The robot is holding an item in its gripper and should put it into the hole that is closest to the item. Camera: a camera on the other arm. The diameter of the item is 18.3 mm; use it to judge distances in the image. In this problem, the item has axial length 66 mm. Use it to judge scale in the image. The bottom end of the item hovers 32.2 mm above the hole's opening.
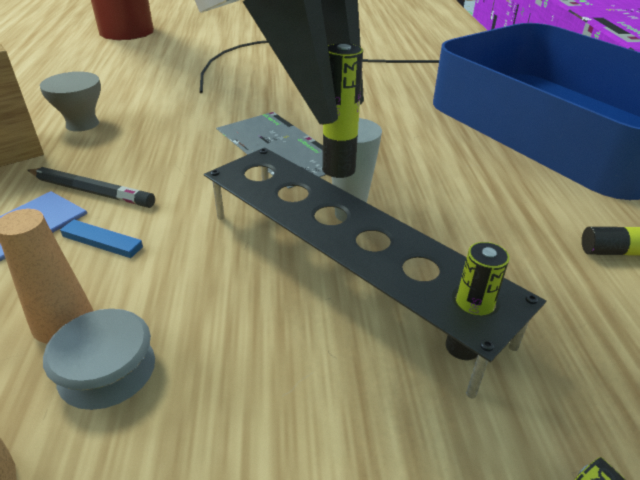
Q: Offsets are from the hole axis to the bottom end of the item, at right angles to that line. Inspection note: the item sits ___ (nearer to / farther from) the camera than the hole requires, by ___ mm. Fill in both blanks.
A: Nearer to, 3.2 mm
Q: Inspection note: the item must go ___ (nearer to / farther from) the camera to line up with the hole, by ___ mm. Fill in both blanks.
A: Farther from, 3.2 mm
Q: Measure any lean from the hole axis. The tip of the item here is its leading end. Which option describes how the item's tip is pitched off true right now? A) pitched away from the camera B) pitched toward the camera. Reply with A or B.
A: B
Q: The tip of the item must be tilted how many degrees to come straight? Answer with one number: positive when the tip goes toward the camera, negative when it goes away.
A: -2.1°
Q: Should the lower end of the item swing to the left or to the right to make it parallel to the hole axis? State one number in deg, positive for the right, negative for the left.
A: 0.2
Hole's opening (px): [330, 214]
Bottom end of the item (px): [338, 170]
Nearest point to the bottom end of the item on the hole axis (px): [332, 166]
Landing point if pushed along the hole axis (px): [336, 217]
